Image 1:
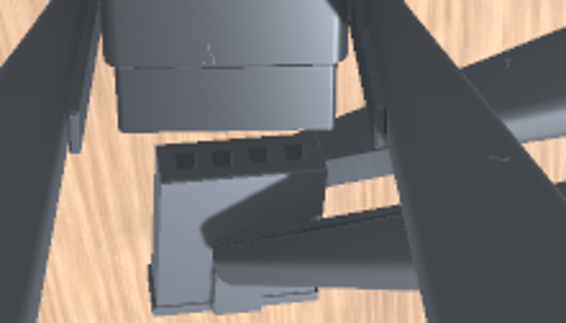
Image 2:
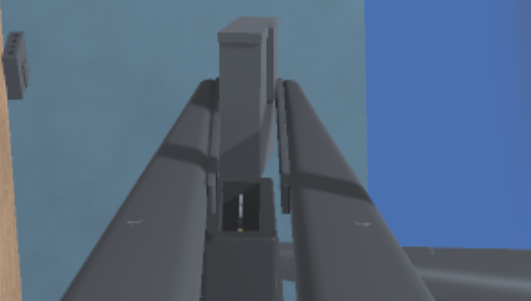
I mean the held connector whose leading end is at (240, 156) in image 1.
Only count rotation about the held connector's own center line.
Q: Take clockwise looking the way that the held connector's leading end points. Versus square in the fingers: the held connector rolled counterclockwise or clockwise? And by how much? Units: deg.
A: Clockwise, 8.5 degrees
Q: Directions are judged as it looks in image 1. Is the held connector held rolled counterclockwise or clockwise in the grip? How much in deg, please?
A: Counterclockwise, 8.5 degrees
